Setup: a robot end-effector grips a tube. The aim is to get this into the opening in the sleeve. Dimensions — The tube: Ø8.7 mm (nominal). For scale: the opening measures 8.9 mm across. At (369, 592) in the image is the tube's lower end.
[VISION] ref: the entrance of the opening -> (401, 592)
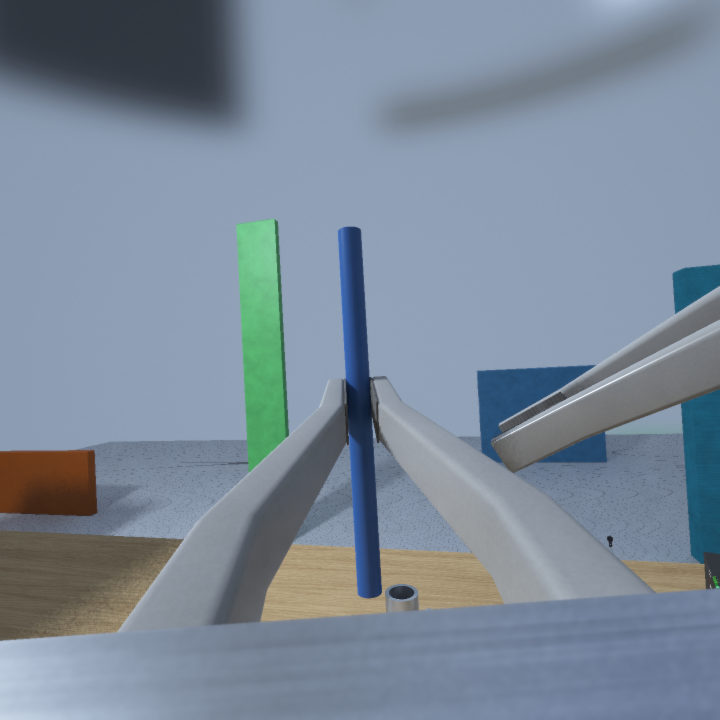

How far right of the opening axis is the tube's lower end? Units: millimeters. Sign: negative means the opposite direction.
-11.1
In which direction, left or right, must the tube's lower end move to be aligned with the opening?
right
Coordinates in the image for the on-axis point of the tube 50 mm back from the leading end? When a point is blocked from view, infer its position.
(361, 448)
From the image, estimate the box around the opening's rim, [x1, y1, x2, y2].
[388, 585, 414, 599]
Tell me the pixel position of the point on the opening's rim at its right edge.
(414, 591)
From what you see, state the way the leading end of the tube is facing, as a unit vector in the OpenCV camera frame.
[0.06, 1.00, -0.06]
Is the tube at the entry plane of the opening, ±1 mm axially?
yes
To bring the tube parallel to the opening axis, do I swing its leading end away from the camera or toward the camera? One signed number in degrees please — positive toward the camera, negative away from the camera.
-2
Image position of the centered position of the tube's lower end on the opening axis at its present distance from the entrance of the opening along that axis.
(401, 591)
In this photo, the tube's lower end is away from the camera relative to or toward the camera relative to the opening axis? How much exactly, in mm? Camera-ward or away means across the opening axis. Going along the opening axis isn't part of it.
away, 0.4 mm
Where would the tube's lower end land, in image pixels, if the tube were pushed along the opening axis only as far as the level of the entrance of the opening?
(369, 593)
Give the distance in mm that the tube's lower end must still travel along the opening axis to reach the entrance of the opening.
0.3 mm
